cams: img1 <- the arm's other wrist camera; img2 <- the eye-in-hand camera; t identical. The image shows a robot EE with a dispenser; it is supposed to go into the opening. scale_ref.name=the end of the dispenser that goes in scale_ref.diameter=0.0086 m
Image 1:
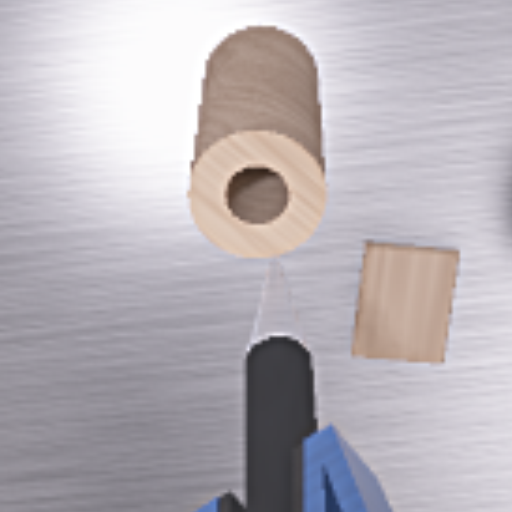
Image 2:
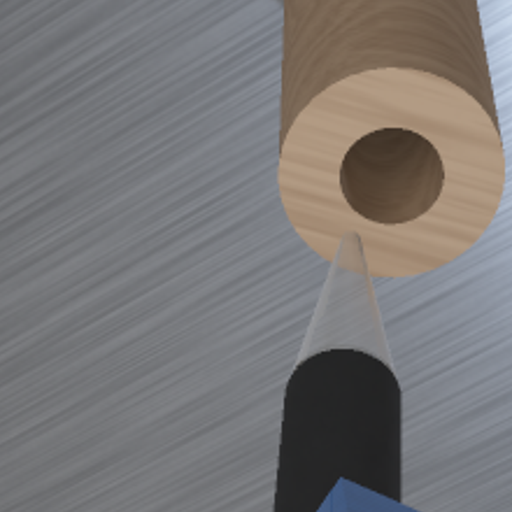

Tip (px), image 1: (275, 265)
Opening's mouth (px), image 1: (257, 195)
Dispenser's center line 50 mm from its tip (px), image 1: (282, 468)
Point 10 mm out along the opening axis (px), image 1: (256, 222)
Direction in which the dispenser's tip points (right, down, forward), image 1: [-0.02, -0.38, 0.93]
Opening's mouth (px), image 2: (391, 176)
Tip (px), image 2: (350, 239)
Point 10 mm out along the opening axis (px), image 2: (395, 226)
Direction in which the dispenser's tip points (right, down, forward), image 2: [0.02, -0.62, 0.79]
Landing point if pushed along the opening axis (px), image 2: (348, 154)
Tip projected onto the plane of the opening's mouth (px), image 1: (275, 217)
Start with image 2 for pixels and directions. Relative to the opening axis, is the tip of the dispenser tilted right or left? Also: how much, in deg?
Right, 2°
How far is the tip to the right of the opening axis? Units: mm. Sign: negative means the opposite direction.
-4.1
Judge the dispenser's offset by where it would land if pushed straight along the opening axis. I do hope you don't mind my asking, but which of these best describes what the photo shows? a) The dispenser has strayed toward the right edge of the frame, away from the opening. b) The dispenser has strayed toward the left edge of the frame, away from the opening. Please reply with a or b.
b
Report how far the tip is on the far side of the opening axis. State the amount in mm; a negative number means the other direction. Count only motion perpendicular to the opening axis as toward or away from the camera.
-2.6
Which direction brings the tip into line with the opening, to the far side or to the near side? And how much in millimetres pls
Far side, 2.6 mm
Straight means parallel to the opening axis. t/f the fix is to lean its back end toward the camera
false
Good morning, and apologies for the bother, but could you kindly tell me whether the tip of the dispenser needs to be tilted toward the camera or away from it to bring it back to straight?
Toward
